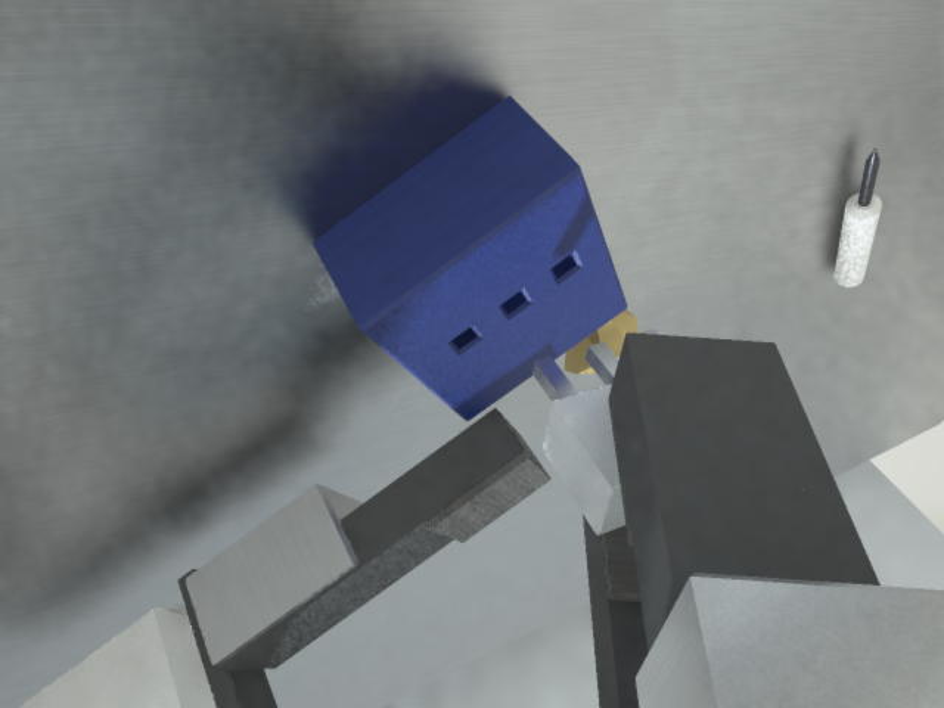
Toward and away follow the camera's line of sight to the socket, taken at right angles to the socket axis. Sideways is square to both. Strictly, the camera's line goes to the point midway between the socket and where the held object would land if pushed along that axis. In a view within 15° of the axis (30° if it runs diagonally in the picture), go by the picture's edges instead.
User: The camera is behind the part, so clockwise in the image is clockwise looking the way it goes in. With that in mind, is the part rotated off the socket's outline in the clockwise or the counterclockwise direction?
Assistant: It's rotated off in the clockwise direction.
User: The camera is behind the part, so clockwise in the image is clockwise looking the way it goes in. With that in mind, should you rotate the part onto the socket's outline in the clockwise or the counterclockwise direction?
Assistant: Rotate it in the counterclockwise direction.
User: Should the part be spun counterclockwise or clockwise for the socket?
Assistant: Counterclockwise
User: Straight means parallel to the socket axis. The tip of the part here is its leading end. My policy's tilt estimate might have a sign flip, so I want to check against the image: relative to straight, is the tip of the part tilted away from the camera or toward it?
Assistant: The tip is tilted away from the camera.
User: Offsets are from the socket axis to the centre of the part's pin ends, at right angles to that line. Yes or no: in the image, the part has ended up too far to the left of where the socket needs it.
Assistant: No
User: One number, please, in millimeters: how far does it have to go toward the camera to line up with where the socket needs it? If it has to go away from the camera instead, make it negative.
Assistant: +13 mm
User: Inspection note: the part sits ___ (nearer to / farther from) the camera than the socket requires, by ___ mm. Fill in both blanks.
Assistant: Farther from, 13 mm
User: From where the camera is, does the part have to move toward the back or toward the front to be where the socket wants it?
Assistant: front
